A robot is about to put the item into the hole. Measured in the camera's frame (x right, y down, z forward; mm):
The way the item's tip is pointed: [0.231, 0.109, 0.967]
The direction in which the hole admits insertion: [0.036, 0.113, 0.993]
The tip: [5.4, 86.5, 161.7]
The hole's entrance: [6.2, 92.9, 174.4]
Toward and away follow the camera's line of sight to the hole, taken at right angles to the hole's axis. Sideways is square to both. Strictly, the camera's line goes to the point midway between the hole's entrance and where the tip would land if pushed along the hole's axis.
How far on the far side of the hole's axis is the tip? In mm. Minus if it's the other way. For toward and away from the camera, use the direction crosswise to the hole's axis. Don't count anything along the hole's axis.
-4.9
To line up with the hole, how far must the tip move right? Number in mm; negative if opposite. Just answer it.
0.4
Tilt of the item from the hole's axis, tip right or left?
Right
